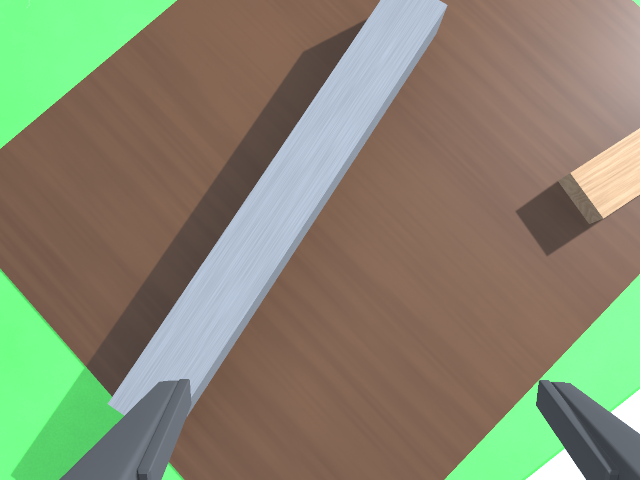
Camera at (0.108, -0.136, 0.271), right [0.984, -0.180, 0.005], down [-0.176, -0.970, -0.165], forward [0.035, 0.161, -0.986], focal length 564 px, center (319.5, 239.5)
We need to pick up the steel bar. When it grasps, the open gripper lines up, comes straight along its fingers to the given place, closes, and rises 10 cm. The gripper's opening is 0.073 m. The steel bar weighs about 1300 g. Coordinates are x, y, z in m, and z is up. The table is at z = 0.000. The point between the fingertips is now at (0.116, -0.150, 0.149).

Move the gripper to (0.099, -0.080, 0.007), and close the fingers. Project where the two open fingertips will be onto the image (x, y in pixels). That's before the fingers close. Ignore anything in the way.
(199, 221) and (352, 221)

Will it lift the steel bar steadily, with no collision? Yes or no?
No
